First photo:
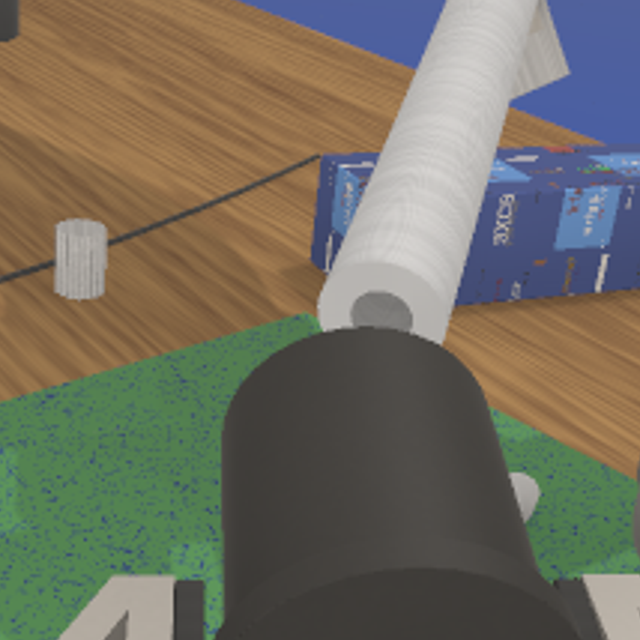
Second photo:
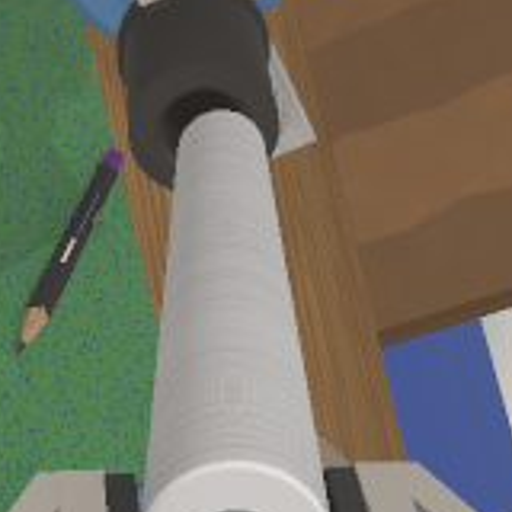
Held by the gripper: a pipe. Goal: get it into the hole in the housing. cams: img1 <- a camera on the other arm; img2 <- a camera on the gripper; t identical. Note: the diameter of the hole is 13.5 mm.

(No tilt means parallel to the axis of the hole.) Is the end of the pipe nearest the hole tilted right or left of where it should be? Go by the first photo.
left

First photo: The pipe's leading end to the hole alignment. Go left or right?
Left

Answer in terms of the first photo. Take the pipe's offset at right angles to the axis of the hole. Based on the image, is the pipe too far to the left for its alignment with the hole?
No

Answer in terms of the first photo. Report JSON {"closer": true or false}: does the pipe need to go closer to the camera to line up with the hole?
{"closer": false}
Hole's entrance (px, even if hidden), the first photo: (356, 440)
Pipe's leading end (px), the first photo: (381, 317)
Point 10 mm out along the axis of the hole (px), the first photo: (346, 377)
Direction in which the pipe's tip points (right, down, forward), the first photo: [-0.24, 0.59, -0.77]
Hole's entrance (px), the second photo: (203, 131)
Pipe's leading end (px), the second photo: (221, 153)
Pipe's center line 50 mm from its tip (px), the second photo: (225, 251)
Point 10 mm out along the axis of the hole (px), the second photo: (207, 162)
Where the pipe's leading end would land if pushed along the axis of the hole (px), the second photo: (214, 104)
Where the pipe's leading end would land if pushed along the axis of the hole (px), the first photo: (400, 409)
